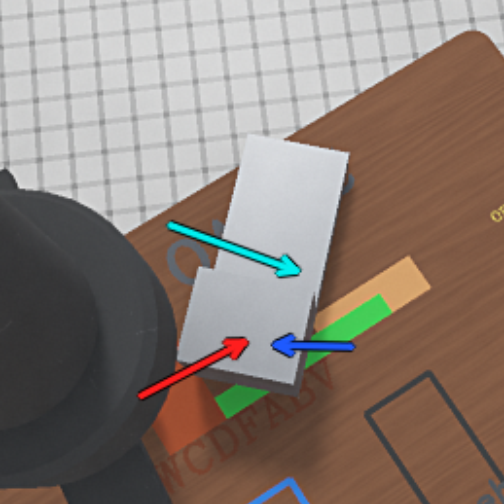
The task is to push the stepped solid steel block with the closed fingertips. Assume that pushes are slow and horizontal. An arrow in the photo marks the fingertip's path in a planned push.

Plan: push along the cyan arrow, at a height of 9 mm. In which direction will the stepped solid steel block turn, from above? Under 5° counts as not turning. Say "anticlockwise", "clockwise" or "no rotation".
clockwise
